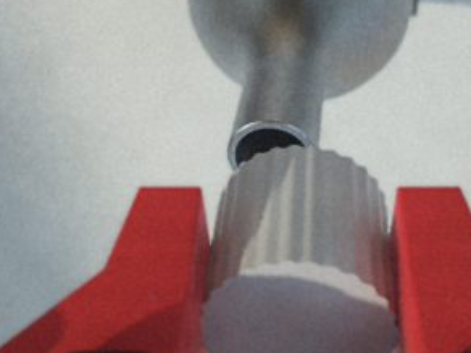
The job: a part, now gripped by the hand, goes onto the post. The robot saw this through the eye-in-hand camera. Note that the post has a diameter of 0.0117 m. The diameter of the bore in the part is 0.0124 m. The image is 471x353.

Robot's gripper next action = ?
Tilt the part's tail end 3 deg left, pivoting on its leading end. Move the part 0.44 cm left and 0.71 cm away from the camera. Then push it straight on.
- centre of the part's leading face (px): (302, 211)
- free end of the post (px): (271, 158)
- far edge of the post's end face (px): (267, 192)
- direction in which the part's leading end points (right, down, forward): [0.06, -0.46, 0.89]
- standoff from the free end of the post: 1.58 cm
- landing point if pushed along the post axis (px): (312, 119)
